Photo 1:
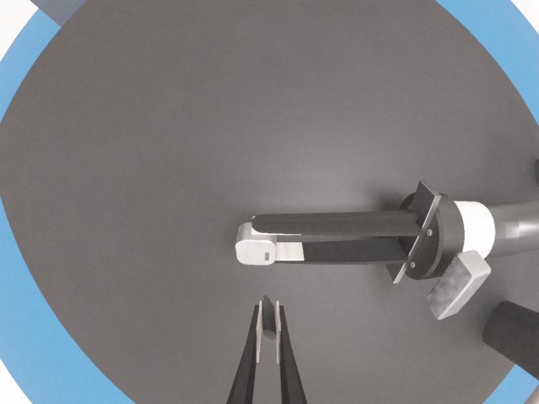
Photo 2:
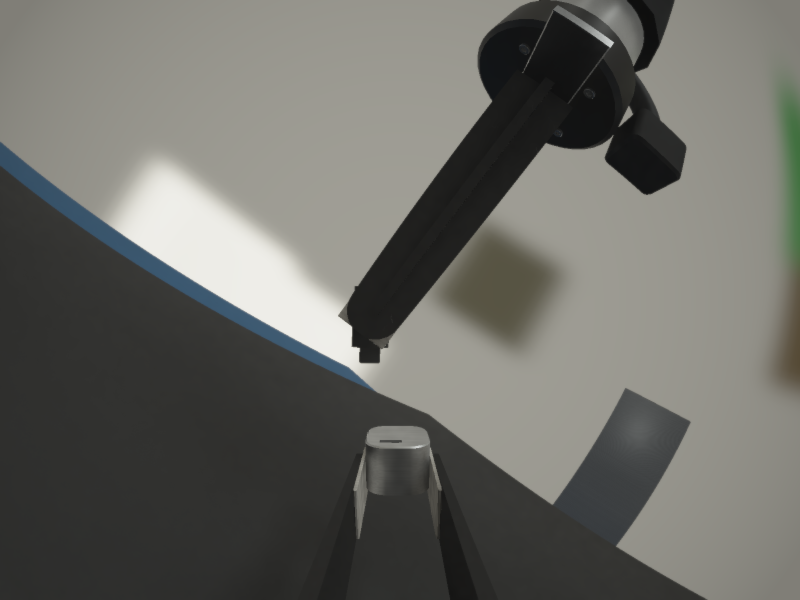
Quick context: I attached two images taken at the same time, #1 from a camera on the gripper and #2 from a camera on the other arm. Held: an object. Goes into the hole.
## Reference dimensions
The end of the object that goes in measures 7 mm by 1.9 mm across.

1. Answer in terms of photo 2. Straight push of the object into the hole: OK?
Not yet. Tilt the object's back end 3° left and 5° away from the camera, pivoting on its tip. Turn it 23° clockwise, as seen from its back end. Move the object 7.3 mm right and 0.5 mm away from the camera. Then slide it straight in.
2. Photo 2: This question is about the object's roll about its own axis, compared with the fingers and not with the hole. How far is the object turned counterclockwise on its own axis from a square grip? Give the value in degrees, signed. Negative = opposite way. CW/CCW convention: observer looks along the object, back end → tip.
23
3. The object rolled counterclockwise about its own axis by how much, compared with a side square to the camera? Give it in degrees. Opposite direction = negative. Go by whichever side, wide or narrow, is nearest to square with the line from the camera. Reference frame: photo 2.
19
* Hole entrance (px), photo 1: (266, 256)
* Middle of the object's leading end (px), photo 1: (267, 298)
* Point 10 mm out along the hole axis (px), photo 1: (266, 267)
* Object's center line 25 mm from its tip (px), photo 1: (270, 333)
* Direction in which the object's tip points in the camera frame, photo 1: [-0.07, -0.49, 0.87]
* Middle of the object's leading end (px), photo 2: (369, 362)
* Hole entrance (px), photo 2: (390, 441)
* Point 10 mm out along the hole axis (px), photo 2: (390, 414)
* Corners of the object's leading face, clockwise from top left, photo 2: (358, 362), (377, 362), (379, 363), (360, 363)
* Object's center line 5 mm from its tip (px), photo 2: (370, 348)
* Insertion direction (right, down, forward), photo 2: [0.00, 1.00, -0.08]
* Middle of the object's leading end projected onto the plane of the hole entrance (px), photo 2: (369, 441)
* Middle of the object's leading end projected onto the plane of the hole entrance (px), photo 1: (268, 263)
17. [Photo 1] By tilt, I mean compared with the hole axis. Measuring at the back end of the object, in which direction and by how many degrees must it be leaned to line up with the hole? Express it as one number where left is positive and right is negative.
+5°
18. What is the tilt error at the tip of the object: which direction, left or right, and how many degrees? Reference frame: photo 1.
Left, 5°
